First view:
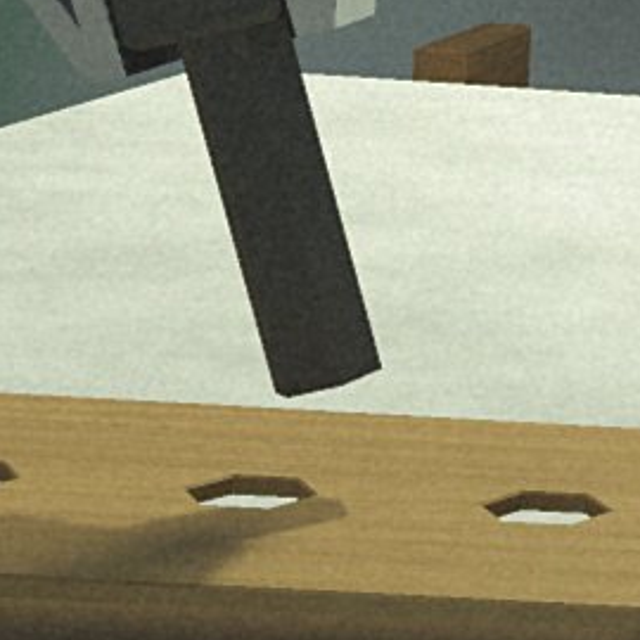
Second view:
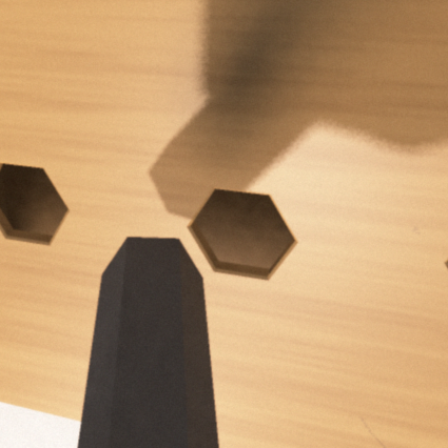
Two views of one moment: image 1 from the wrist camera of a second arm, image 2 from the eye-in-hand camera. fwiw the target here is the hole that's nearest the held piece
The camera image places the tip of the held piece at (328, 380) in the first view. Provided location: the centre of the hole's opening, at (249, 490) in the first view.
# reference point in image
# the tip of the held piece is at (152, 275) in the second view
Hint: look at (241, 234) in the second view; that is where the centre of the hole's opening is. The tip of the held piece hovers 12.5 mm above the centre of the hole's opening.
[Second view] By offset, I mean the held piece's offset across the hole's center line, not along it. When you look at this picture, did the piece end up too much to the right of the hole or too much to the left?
left

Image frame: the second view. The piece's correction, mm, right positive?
7.6 mm

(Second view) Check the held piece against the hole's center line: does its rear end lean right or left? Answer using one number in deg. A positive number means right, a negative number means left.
16

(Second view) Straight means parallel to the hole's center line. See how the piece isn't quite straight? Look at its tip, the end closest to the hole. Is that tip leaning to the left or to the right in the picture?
Left

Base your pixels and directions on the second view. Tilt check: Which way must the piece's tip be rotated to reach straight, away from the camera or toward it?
The tip must be rotated 7° toward the camera.

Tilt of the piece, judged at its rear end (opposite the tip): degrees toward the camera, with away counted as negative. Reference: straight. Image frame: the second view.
7°
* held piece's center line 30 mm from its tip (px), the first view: (253, 107)
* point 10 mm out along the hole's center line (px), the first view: (252, 399)
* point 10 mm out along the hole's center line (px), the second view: (224, 277)
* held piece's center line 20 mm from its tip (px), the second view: (149, 405)
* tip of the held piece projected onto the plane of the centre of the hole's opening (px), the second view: (181, 222)
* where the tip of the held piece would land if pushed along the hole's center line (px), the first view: (324, 496)

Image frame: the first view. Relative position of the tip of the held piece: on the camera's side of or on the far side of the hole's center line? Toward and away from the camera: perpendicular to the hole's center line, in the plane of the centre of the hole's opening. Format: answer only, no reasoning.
camera's side
